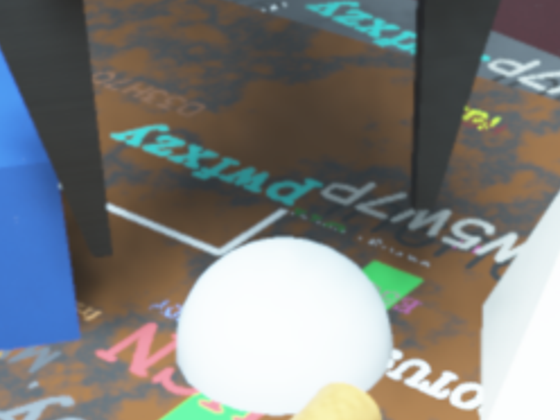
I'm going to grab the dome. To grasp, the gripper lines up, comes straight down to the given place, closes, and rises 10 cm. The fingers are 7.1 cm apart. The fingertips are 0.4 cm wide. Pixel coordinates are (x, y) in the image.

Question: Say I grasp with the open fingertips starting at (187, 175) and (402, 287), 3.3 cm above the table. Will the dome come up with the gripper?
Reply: No
